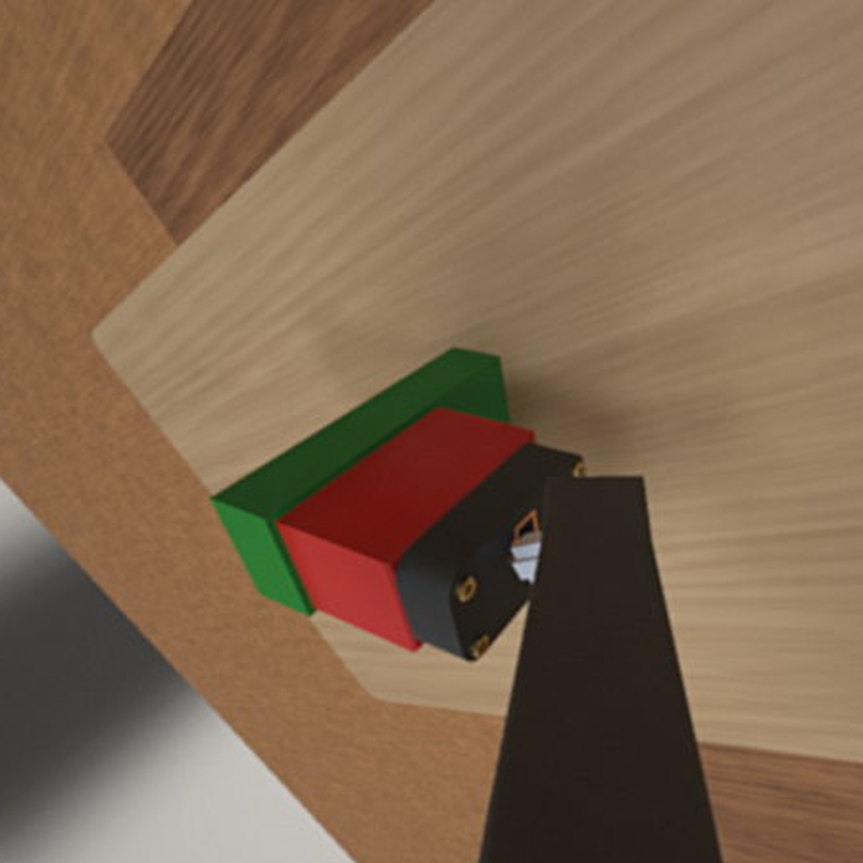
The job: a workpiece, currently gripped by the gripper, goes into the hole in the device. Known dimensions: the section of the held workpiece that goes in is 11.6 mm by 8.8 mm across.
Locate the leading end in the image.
[528, 559]
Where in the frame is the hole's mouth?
[527, 540]
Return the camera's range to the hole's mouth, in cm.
17.9 cm
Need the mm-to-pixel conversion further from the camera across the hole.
1.8
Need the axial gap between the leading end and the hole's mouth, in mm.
3.7
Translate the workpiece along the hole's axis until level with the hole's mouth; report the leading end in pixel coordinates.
[516, 555]
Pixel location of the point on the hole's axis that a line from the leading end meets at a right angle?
[539, 543]
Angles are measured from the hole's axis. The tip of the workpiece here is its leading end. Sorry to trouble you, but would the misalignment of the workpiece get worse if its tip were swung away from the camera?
Yes
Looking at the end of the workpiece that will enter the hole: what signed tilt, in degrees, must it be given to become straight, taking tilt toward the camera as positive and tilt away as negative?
22°
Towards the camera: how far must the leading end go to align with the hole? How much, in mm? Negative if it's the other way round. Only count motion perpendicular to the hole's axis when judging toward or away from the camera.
-3.3
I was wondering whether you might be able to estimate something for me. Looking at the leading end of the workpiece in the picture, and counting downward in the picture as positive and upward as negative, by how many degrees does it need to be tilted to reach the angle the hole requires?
-20°
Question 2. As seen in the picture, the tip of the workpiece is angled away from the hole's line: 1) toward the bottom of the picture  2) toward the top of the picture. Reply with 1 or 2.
1
